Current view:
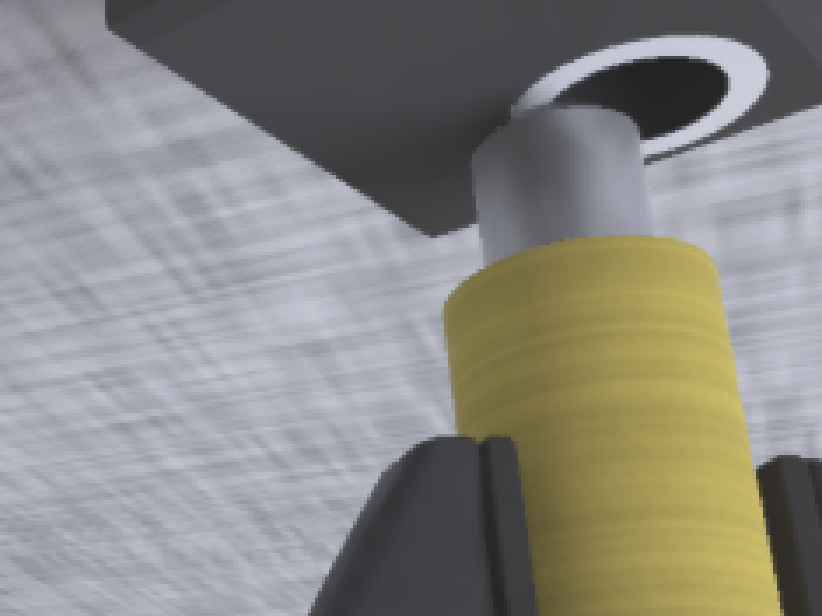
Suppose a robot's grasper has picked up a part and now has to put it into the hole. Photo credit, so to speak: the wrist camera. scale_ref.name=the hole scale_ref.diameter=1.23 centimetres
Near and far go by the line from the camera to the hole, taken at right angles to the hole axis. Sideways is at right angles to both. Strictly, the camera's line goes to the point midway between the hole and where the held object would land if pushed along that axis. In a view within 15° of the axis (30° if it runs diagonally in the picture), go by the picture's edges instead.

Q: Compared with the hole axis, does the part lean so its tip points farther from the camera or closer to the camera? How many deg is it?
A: Farther, 3°
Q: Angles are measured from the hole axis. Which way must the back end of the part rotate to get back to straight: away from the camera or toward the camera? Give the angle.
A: Away from the camera, 3°
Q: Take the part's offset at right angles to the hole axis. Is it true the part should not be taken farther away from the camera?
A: Yes
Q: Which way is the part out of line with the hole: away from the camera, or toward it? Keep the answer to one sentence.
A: It is out of line away from the camera.
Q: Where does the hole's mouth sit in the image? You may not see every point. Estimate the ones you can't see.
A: [633, 103]
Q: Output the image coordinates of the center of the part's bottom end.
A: [550, 131]
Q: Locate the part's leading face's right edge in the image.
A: [609, 118]
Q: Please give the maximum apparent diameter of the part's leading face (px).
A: 119 px
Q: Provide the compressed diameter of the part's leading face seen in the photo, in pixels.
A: 55 px
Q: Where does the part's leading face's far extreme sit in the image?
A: [554, 158]
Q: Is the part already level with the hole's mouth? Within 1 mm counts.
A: Yes
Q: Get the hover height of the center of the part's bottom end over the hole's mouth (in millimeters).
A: 0.4 mm
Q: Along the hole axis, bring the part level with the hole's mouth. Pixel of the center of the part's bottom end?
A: [549, 127]
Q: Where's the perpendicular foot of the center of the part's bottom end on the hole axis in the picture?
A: [634, 107]
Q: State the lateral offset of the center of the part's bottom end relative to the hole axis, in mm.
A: 5.8 mm
